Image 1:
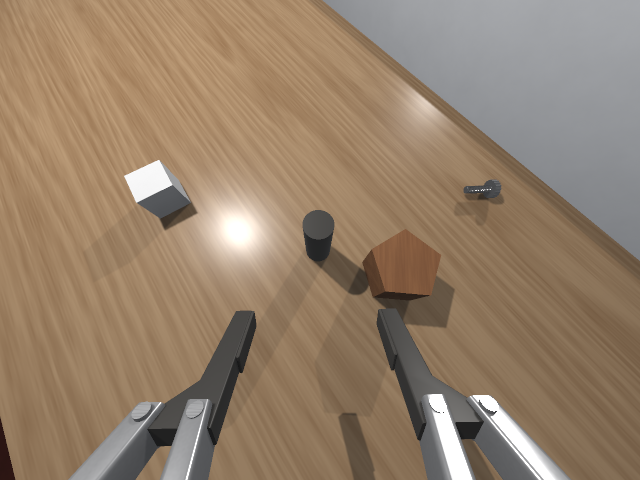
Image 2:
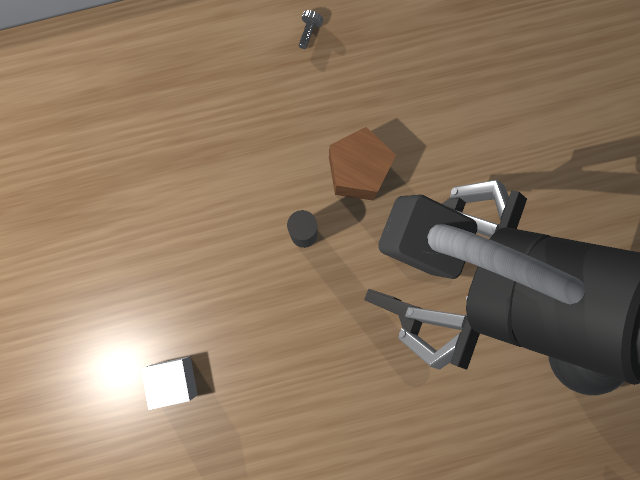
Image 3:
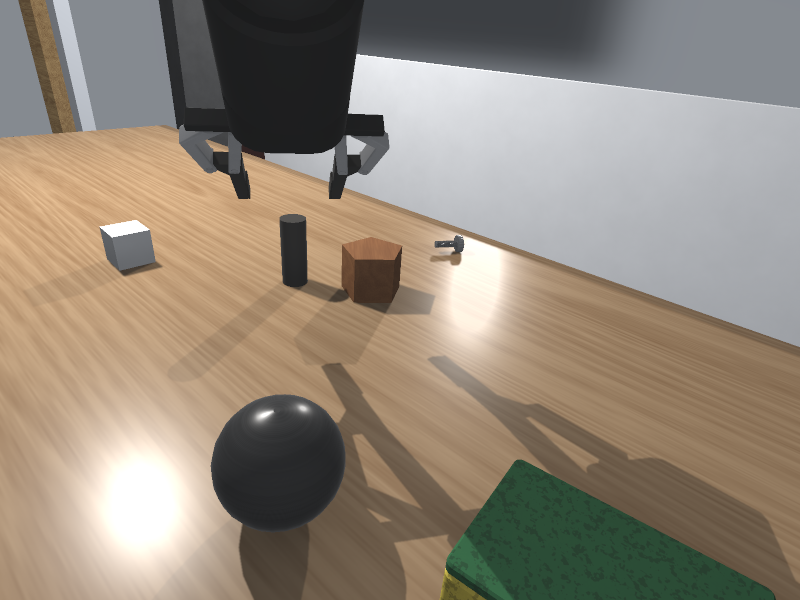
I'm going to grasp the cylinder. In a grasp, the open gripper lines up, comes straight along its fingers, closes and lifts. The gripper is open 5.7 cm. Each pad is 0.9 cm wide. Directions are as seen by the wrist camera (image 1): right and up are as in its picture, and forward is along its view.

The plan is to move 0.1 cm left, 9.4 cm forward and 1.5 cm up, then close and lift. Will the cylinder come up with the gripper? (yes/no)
no

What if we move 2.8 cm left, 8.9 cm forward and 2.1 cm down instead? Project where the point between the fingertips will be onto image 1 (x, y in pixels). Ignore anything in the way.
(285, 307)

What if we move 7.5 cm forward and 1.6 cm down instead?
(318, 305)

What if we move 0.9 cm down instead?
(316, 336)
